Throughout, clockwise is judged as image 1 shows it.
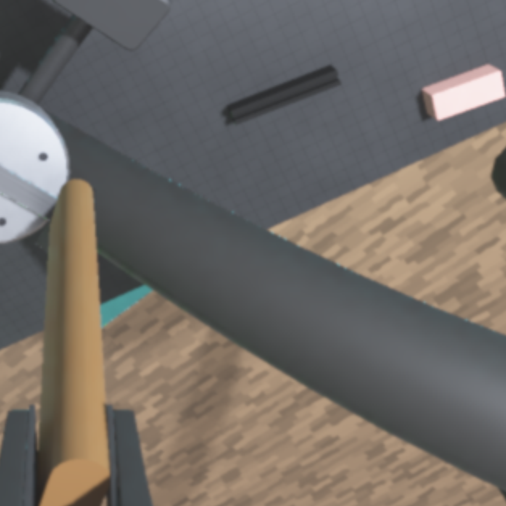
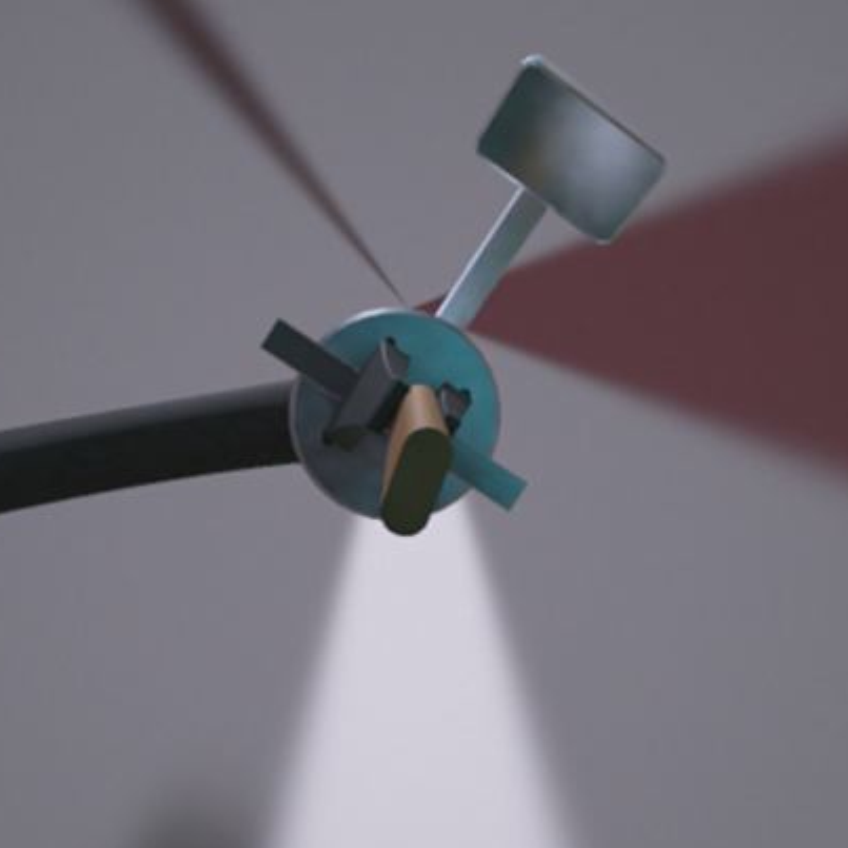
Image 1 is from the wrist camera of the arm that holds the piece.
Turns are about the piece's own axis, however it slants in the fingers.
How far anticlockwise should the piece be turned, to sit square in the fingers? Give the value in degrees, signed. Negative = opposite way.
14

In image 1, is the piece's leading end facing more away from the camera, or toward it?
away

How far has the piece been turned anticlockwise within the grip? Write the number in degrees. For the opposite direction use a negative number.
-14
